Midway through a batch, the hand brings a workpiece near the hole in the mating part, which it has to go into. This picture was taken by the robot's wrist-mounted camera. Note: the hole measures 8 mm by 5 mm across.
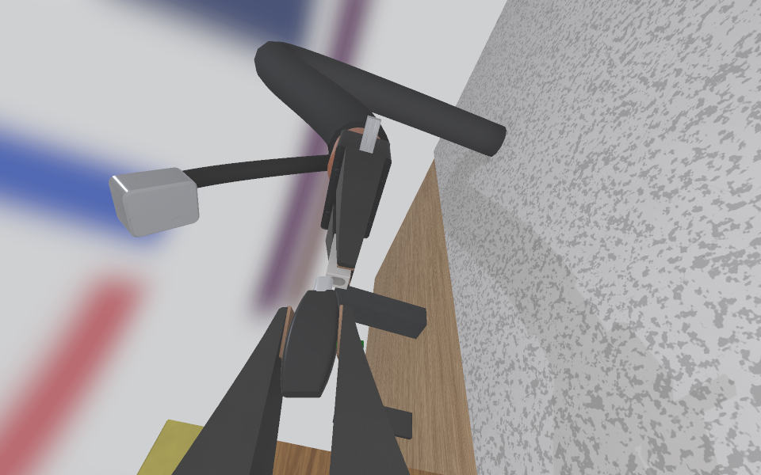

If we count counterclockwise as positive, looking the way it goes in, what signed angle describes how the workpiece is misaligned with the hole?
17°
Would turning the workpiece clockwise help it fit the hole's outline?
Yes.
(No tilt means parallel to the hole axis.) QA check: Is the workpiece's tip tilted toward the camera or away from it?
The tip is tilted 6° toward the camera.
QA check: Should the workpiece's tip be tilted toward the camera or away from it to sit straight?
The tip should be tilted 6° away from the camera.
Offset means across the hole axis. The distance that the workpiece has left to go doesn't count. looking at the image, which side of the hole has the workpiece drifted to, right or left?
left
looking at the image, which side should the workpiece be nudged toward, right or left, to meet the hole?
right
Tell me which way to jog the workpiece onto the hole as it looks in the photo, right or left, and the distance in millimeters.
Right, 5.5 millimeters
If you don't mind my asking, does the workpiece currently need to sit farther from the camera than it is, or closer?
farther
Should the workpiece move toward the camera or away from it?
away
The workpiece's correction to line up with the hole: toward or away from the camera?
Away
